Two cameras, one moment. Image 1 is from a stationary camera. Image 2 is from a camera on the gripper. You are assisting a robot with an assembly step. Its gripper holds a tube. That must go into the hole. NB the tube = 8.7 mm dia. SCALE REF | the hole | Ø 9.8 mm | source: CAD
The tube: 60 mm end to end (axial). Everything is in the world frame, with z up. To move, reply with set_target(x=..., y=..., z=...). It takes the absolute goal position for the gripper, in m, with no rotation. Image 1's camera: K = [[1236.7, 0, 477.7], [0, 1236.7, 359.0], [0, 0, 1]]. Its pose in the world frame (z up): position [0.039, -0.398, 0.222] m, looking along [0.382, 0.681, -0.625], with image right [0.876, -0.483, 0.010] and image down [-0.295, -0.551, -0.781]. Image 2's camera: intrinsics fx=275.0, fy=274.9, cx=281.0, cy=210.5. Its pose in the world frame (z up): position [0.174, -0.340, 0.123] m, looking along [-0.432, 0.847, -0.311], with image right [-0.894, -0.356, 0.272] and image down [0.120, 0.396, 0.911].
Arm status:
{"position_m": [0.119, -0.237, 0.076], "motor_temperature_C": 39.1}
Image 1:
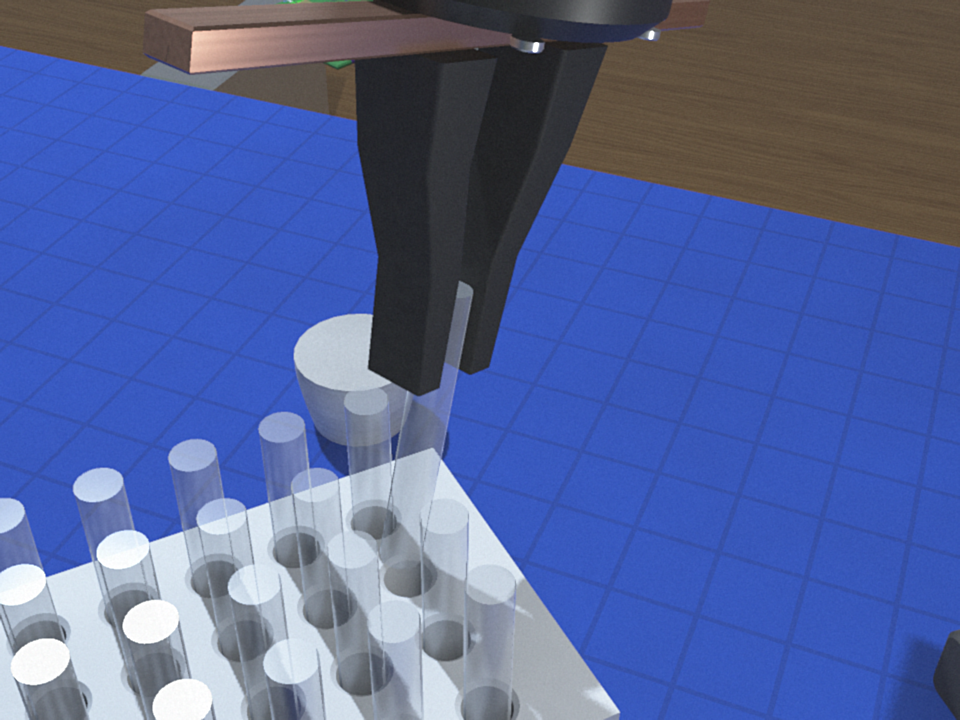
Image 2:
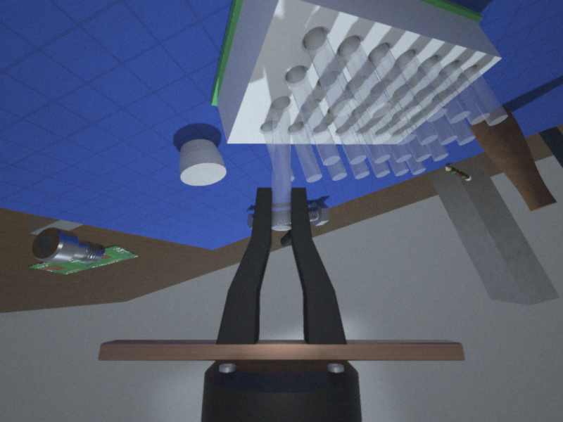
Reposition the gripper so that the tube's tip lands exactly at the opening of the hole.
set_target(x=0.119, y=-0.240, z=0.074)
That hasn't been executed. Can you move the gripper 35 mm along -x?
set_target(x=0.084, y=-0.237, z=0.076)
